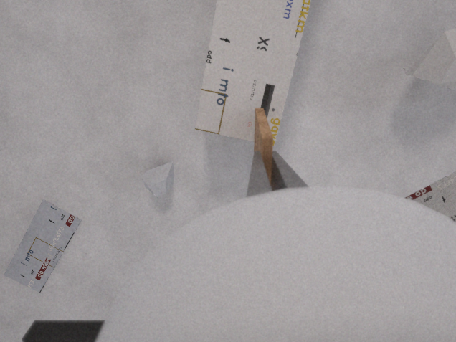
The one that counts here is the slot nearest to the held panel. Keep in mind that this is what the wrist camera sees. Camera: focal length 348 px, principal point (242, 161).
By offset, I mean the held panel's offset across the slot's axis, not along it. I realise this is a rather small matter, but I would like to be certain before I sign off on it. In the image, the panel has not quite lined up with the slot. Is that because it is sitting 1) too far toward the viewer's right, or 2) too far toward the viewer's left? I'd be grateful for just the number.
2
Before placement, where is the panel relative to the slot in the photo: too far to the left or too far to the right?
It's too far to the left.
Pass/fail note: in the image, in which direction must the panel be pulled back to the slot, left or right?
Right
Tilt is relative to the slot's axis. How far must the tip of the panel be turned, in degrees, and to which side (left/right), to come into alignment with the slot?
1.6 degrees, right
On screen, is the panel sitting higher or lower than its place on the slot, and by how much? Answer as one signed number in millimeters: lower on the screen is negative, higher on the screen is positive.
-15 mm
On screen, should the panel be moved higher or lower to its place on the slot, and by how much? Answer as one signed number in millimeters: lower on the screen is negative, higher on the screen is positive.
+15 mm
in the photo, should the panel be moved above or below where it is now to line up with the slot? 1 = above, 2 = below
1
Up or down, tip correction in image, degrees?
Down 1.7°
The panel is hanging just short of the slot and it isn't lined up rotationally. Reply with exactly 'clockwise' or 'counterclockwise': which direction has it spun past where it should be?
counterclockwise
